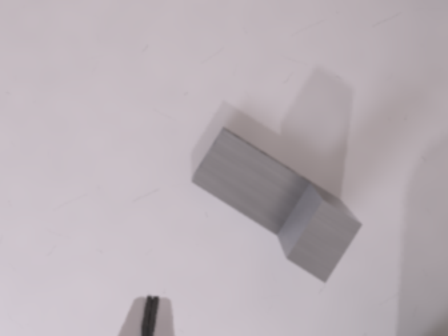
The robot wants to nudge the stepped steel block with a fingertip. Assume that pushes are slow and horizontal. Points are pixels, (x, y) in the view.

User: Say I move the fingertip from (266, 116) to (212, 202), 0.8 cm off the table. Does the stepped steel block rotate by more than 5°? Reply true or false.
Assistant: true
